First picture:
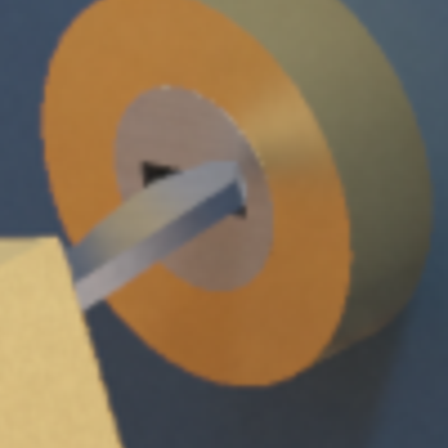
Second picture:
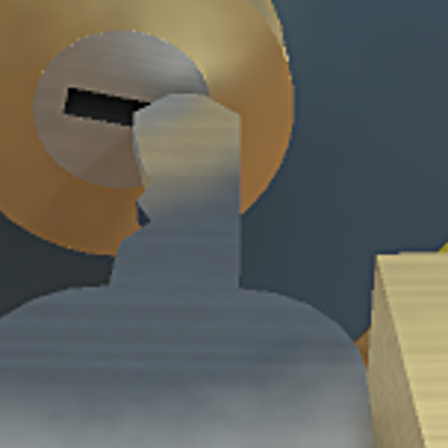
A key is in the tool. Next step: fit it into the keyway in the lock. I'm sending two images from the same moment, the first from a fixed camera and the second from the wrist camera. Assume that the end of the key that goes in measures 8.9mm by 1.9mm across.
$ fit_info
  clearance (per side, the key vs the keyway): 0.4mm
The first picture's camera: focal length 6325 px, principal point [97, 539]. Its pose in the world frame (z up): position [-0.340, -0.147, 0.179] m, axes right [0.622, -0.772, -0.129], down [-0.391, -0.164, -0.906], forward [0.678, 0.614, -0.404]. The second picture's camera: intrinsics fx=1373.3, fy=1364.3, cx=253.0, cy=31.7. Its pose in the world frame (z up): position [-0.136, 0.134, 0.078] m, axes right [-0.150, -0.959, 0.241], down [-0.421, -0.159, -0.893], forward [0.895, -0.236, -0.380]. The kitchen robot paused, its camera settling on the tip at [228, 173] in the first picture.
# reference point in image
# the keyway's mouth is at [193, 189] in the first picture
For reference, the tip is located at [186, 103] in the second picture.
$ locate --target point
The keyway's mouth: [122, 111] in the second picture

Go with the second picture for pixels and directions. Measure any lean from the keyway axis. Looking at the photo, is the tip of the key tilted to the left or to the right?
To the right.
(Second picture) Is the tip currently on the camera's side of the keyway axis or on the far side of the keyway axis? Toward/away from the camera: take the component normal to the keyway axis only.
Camera's side
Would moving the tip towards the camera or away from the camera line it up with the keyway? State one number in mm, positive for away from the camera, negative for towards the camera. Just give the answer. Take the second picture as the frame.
+1.4
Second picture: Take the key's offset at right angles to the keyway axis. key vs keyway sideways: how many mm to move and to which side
5.2 mm, left
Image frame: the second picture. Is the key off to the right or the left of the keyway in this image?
The right
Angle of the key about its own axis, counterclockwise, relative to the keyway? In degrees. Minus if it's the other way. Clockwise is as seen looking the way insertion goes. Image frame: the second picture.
+12.4
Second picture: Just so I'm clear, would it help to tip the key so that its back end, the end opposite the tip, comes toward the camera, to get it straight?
Yes
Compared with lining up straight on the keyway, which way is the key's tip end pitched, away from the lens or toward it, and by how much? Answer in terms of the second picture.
Toward the lens, 6.3°
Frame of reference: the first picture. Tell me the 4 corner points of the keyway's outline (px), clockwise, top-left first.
[140, 160], [242, 182], [247, 218], [145, 195]
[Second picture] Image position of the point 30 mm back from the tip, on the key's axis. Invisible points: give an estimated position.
[169, 358]
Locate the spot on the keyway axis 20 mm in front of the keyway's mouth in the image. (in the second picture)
[114, 240]
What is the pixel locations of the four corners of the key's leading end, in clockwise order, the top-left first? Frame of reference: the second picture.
[170, 93], [202, 94], [202, 113], [170, 112]
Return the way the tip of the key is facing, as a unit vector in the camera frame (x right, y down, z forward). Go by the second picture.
[-0.01, -0.50, 0.87]
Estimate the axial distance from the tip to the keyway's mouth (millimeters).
1.3 mm
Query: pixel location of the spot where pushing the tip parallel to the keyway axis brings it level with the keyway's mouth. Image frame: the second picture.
[186, 96]
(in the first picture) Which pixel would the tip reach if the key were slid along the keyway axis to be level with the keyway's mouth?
[240, 167]
